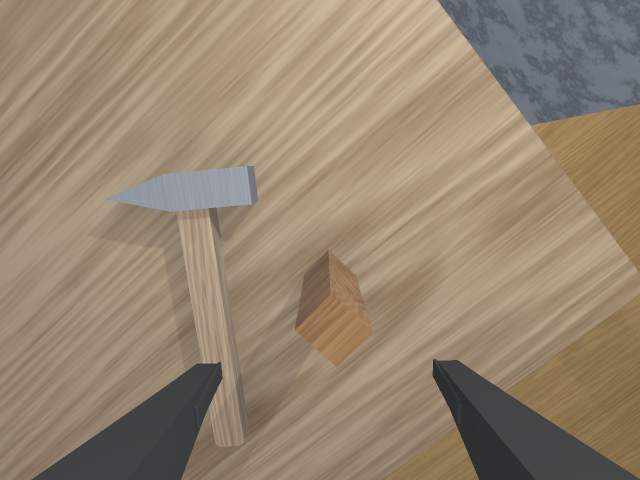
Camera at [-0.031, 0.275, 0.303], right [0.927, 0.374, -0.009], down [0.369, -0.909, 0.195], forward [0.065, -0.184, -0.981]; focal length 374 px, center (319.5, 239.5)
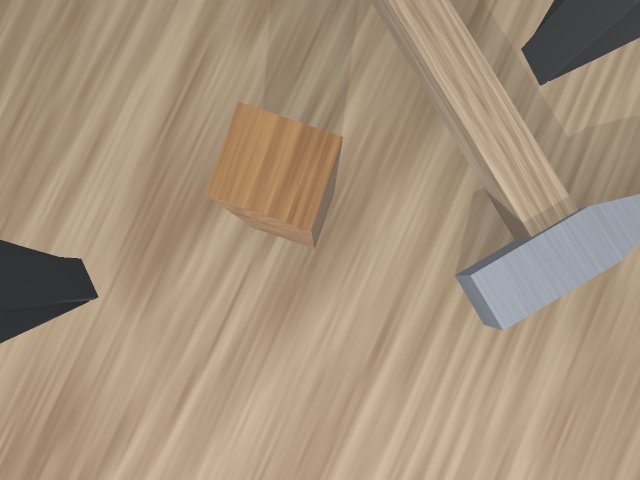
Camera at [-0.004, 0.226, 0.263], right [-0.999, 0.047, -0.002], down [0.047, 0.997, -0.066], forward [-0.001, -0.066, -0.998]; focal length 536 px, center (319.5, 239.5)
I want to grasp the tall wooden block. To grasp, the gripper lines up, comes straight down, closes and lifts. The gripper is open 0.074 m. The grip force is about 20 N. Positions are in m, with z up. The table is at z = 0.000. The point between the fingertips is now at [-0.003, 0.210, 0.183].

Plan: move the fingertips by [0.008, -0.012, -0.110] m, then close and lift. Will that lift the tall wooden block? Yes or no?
Yes

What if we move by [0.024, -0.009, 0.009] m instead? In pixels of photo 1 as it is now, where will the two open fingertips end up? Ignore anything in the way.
[274, 432] and [495, 430]

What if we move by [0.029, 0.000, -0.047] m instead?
[304, 338] and [458, 335]

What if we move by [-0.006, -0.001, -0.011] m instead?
[213, 351] and [408, 348]

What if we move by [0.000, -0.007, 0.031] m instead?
[182, 454] and [454, 451]

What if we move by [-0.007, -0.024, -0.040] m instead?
[214, 363] and [372, 361]

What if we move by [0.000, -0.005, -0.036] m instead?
[239, 336] and [405, 333]

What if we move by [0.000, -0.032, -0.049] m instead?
[227, 371] and [376, 369]
